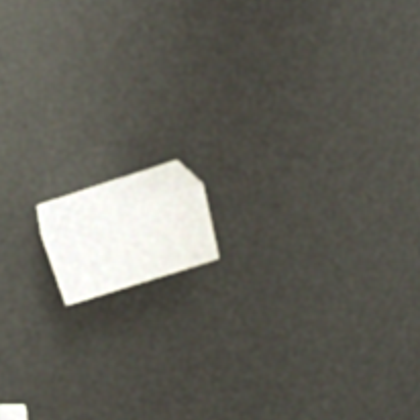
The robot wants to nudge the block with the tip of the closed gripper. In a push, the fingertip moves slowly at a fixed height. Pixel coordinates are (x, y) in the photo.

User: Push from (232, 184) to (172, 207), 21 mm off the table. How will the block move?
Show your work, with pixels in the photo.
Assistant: In the photo, it goes mostly left.
The center of mass is at (123, 230).
The push's line passes through the center of mass.
Pushing left, through the center of mass, slides it with almost no turn.
Answer: It slides along with almost no turn.
